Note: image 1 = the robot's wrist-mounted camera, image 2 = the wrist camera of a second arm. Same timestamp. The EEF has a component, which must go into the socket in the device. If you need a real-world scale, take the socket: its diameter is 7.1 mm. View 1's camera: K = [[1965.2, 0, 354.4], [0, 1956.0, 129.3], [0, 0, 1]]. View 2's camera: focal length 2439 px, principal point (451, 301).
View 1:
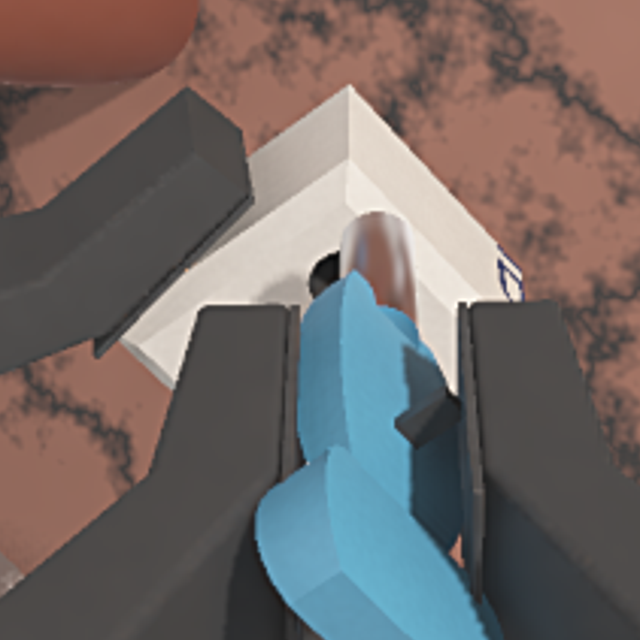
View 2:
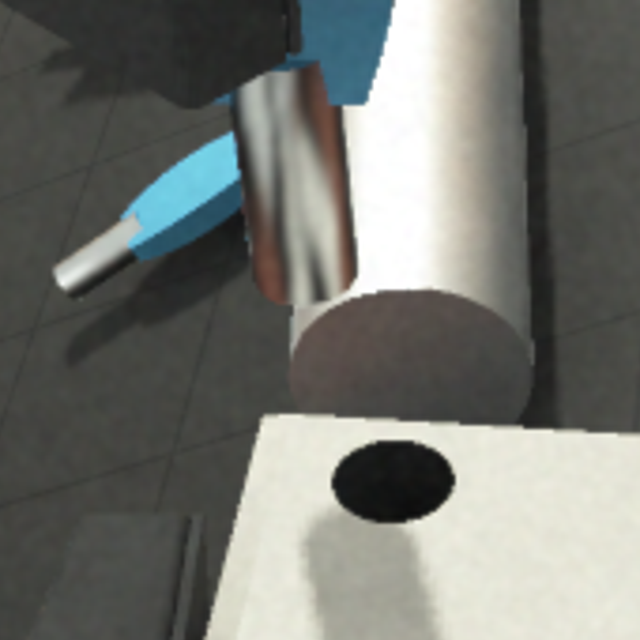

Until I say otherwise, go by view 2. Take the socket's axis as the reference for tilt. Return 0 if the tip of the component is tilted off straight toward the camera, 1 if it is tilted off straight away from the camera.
0

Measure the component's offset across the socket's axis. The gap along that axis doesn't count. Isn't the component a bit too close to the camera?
No

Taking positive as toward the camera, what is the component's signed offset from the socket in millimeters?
-9 mm

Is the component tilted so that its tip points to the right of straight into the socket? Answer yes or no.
yes

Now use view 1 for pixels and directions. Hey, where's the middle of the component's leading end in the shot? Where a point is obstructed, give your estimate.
(377, 242)

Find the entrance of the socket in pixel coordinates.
(347, 283)

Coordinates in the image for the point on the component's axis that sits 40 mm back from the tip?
(382, 541)

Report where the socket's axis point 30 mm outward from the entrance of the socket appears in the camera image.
(346, 502)

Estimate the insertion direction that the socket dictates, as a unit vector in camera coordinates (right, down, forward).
[0.00, -0.49, 0.87]

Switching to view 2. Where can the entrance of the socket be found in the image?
(393, 480)

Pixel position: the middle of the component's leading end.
(306, 275)

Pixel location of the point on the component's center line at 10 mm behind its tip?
(289, 129)

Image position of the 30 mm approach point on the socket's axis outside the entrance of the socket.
(373, 34)

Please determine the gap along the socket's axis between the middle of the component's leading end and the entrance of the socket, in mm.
8 mm

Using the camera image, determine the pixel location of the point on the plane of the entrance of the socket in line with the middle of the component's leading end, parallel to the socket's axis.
(314, 384)

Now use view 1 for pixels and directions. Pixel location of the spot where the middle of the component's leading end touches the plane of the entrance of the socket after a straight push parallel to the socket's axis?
(376, 191)

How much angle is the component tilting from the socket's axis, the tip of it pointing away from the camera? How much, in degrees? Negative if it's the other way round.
3.5

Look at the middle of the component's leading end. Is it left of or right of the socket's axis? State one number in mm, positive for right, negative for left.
3
